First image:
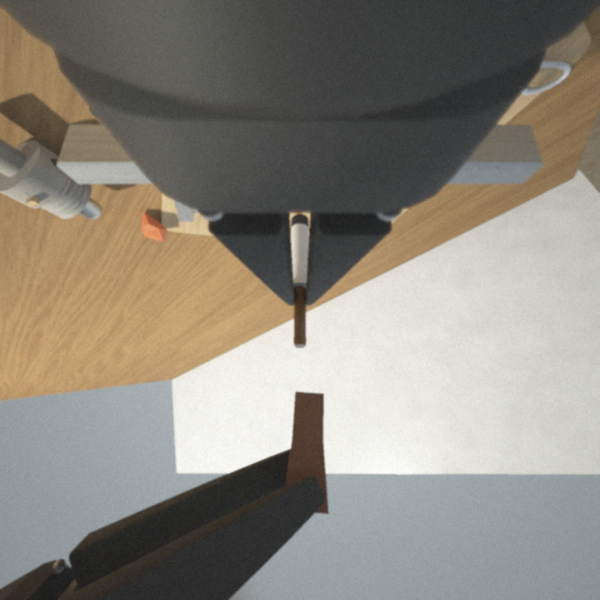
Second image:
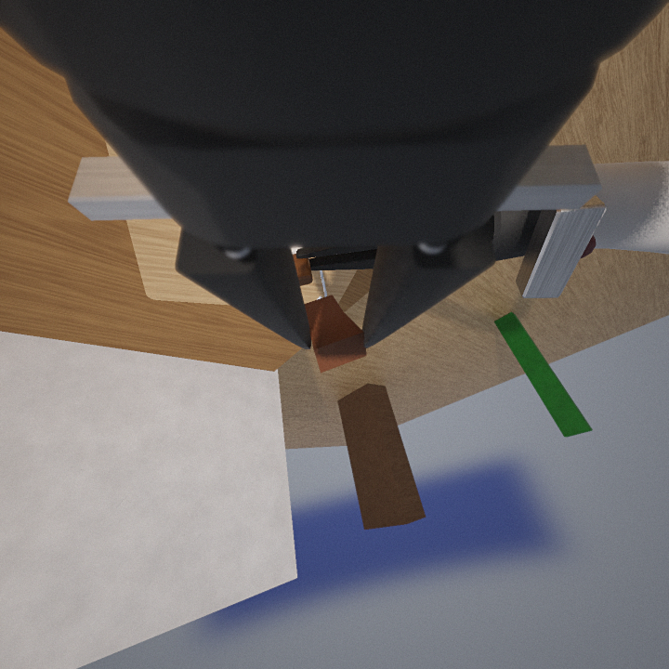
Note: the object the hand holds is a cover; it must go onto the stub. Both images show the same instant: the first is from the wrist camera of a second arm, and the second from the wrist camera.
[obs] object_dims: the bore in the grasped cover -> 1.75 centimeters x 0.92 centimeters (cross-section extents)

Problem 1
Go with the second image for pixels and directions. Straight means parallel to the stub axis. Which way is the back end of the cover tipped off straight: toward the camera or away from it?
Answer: The back end is tipped toward the camera.
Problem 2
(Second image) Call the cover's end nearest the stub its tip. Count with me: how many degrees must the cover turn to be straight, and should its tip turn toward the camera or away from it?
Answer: 5 degrees, toward the camera.
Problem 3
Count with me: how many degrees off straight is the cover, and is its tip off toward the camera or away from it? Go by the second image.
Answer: 5 degrees, away from the camera.
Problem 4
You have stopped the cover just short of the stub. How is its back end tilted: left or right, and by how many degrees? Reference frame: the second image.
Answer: Right, 10°
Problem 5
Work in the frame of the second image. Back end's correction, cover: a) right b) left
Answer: b
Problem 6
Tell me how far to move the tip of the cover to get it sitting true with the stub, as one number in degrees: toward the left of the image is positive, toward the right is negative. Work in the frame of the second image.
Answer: -10°
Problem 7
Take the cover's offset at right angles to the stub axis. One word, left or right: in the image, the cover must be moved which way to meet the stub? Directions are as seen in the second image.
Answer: left
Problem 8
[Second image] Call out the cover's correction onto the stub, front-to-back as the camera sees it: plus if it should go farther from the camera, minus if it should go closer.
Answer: -3.8 mm
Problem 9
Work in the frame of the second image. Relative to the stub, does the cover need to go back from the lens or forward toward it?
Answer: Forward toward the lens, 3.8 mm.
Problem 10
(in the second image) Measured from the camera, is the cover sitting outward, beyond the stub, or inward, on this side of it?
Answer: Outward
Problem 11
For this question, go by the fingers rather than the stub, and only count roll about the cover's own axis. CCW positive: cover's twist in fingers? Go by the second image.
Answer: +8°
